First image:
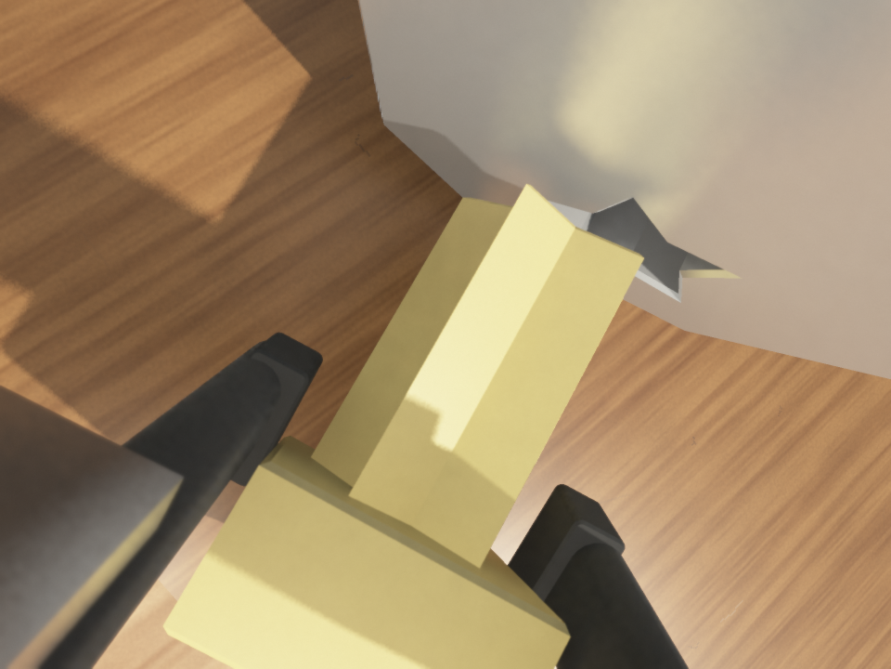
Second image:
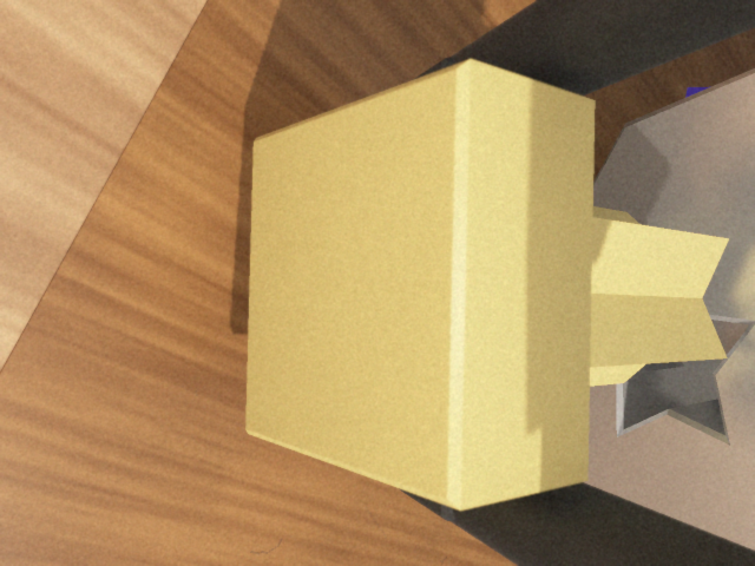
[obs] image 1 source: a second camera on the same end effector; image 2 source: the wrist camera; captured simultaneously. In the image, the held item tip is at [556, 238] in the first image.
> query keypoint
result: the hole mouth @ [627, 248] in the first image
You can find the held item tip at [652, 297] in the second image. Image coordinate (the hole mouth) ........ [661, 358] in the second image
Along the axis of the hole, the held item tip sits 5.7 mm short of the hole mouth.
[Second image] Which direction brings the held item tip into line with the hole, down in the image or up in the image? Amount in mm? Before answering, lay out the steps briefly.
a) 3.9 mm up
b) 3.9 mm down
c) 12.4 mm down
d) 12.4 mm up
Leading end at [652, 297], hole at [661, 358]
Gap along the axis ≈ 5.7 mm
Pushed straight in, it lands at [668, 297]
Its miss has a component of 60.8 px up in the image
Scale that way ≈ 4.9 px/mm
Offset = 60.8 / 4.9 = 12.4 mm
Answer: c

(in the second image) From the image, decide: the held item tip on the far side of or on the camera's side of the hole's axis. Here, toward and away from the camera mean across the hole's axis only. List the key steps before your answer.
The second image: leading end at [652, 297], hole at [661, 358]
The first image: leading end at [556, 238], hole at [627, 248]
Let g be the gap along the axis, d the offset away from the second image's camera, and s the offset downward in the second image
s ≈ -12.4 mm
In the second image it looks -0.5 mm out along the axis: 0.5 g + 0.86 d + 0.07 s = -0.5
In the first image it looks 3.5 mm out along the axis: 0.93 g + 0.35 d + 0.07 s = 3.5
Solving: g = 5.8 mm, d = -2.9 mm
Answer: camera's side

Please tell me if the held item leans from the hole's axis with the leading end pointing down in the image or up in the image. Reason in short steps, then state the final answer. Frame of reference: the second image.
Leading end at [652, 297]
50 mm back along its center line: [477, 290]
If it were straight, that would be at [476, 300]
The difference has a component of 9.5 px up in the image
At about 6.44 px/mm, that's 9.5 / 6.44 = 1.5 mm
Its back end leans asin(1.5 / 50) = 2° that way, so its leading end points down in the image
Answer: down

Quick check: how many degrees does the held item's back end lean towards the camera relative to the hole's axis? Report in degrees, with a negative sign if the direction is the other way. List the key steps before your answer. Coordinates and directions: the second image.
Leading end at [652, 297]
50 mm back along its center line: [477, 290]
If it were straight, that would be at [476, 300]
The difference has a component of 2.1 px towards the camera
At about 4.72 px/mm, that's 2.1 / 4.72 = 0.4 mm
Its back end leans asin(0.4 / 50) = 0° that way
Answer: 0

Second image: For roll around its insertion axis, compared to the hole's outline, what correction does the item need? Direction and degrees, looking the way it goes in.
Clockwise 12°
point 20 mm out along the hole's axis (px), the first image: [578, 345]
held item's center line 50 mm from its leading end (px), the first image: [414, 493]
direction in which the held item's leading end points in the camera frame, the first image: [0.49, -0.86, 0.15]
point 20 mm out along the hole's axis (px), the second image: [603, 365]
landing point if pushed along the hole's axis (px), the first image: [570, 211]
